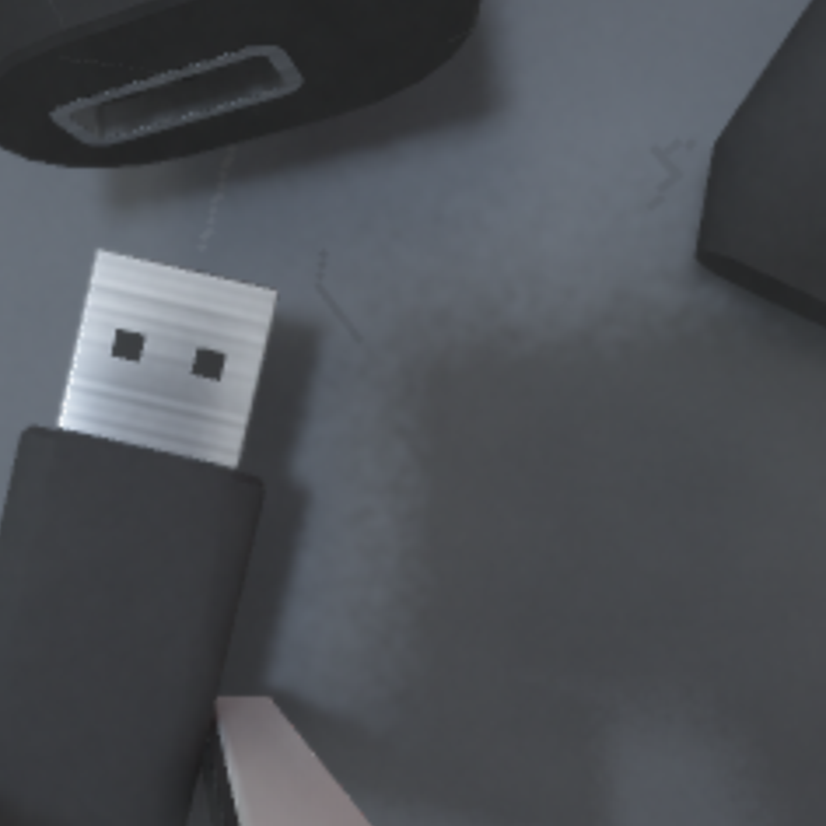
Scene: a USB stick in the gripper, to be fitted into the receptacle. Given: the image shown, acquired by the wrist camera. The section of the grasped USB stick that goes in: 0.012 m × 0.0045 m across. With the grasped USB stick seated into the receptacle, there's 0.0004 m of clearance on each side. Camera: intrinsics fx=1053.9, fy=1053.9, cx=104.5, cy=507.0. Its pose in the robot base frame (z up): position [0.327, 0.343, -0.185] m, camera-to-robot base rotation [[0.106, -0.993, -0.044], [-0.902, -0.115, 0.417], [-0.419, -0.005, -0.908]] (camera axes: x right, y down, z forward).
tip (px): (186, 273)
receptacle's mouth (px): (175, 99)
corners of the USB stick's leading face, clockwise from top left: (96, 245), (280, 288), (270, 299), (98, 259)
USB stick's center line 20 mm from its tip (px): (118, 568)
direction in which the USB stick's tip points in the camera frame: [0.22, -0.97, -0.04]

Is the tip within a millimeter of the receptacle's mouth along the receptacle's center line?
no
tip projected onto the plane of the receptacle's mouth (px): (171, 135)

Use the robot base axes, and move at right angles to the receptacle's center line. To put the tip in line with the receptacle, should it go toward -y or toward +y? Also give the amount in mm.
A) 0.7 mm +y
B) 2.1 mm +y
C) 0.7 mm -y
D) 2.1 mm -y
D

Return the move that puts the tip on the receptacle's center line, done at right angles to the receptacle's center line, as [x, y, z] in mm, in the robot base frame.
[0.5, -2.1, 4.9]

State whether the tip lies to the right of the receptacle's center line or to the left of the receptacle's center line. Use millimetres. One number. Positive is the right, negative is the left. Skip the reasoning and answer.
-0.5

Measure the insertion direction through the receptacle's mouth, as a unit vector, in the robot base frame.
[0.97, 0.23, 0.00]

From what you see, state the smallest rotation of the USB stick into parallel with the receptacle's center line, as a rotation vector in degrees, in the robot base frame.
[1, -3, 19]

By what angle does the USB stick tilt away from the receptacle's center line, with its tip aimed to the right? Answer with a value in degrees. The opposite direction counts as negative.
+19

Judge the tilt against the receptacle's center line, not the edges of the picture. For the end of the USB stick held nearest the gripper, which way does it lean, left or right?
left

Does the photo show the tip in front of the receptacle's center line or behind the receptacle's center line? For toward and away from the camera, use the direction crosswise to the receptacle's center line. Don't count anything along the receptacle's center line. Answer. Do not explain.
behind

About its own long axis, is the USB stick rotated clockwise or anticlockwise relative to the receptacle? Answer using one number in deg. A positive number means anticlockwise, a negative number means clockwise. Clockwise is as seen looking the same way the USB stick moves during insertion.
-24

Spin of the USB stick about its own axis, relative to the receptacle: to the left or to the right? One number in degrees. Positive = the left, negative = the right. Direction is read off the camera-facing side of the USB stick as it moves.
-24

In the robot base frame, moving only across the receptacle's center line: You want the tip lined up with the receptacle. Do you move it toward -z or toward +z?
+z

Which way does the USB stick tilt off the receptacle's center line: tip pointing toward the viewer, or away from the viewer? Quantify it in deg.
3° toward

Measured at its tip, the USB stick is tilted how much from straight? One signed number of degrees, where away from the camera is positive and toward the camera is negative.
-3°
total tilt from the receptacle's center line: 20°
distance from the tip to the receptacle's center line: 5.4 mm
